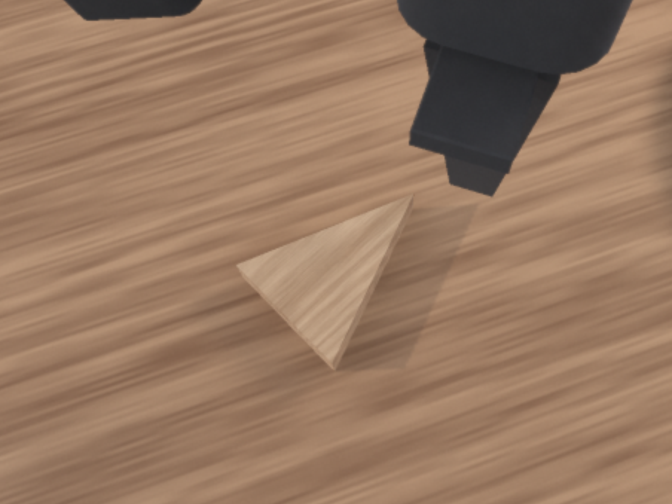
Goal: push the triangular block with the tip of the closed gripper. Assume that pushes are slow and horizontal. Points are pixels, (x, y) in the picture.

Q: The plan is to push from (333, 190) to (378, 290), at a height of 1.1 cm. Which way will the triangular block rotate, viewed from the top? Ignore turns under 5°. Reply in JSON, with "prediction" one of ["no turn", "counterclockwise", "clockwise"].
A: {"prediction": "clockwise"}
